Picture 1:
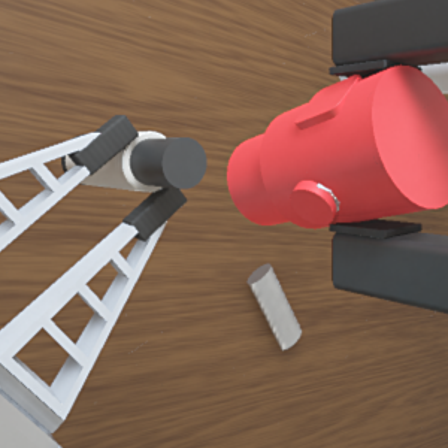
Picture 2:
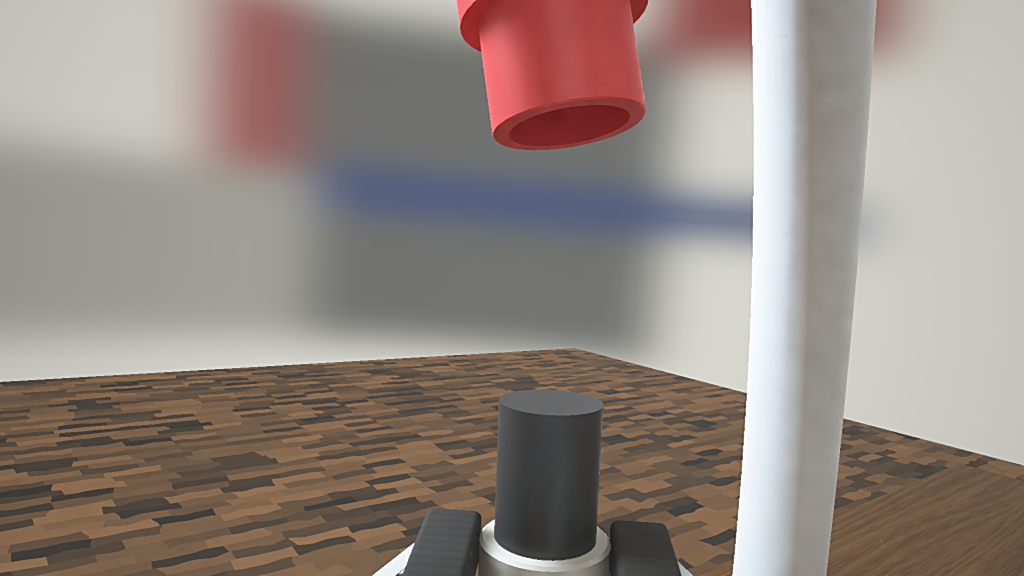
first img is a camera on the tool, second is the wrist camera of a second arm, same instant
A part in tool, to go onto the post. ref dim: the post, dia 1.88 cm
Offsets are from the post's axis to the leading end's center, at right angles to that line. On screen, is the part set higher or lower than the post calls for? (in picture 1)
lower

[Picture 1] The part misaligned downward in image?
Yes

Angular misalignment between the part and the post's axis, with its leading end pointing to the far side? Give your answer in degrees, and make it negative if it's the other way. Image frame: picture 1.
+1

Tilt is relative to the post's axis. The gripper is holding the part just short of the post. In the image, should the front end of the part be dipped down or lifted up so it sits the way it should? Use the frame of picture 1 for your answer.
up

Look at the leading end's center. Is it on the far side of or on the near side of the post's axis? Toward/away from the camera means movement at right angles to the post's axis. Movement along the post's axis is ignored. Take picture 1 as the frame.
near side
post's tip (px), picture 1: (185, 163)
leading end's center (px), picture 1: (262, 181)
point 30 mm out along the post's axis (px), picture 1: (235, 164)
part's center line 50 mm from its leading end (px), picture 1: (402, 140)
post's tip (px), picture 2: (550, 401)
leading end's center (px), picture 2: (569, 127)
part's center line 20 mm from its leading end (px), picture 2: (552, 12)
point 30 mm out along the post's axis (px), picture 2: (558, 235)
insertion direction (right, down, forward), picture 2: [-0.04, 1.00, 0.08]
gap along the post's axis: 48 mm
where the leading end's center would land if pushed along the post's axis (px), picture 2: (556, 409)
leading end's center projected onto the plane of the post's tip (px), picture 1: (176, 175)
